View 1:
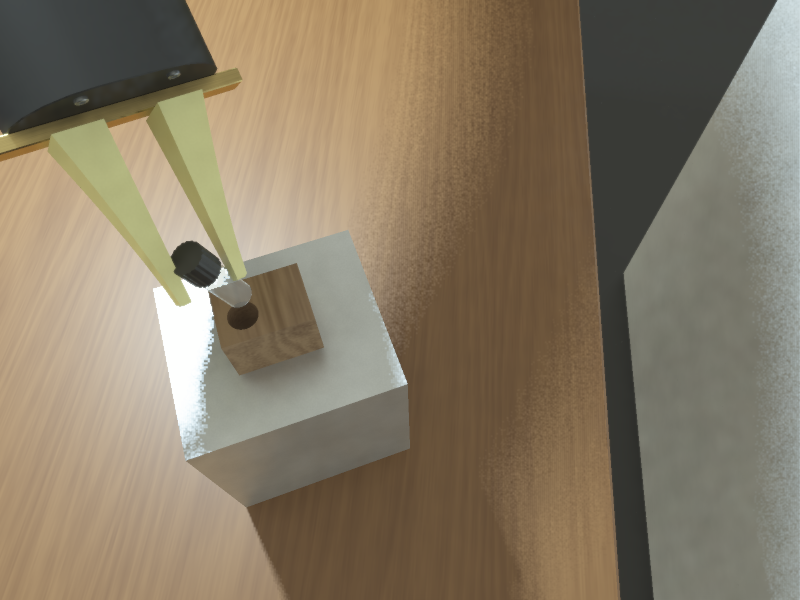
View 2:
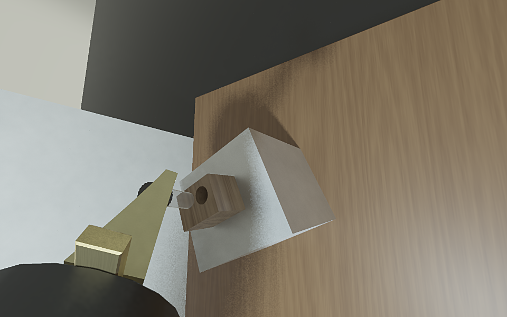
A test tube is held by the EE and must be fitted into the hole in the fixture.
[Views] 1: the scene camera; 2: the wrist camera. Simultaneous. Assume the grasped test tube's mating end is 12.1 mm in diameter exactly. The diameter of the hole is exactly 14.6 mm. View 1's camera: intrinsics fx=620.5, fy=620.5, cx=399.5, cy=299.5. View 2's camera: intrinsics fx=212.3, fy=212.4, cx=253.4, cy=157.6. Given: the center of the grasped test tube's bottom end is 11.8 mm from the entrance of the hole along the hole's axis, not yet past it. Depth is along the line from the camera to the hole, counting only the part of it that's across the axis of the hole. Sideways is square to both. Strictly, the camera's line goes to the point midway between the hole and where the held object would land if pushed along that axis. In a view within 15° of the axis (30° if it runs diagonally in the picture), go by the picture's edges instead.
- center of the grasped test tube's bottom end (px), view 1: [240, 295]
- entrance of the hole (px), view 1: [242, 315]
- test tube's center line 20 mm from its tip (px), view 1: [214, 277]
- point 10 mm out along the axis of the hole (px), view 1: [237, 305]
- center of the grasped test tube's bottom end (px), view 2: [188, 200]
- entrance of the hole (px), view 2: [201, 195]
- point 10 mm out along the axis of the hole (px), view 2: [191, 195]
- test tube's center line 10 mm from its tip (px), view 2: [179, 199]
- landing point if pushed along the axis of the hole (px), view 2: [200, 200]
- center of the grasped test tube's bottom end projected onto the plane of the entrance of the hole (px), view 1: [247, 308]
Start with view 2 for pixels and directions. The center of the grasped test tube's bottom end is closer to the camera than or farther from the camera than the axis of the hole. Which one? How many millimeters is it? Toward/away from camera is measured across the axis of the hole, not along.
1.2 mm farther
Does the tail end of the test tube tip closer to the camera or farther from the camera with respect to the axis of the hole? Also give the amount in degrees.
17° closer
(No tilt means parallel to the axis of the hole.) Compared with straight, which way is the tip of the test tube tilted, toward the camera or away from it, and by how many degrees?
Away from the camera, 17°
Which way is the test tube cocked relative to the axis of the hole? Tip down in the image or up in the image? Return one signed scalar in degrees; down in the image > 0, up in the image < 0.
6
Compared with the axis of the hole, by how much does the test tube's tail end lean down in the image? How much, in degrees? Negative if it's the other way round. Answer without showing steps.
-6
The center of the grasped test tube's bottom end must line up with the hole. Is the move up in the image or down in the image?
up
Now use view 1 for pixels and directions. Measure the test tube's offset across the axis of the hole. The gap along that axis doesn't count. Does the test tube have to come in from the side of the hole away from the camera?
Yes
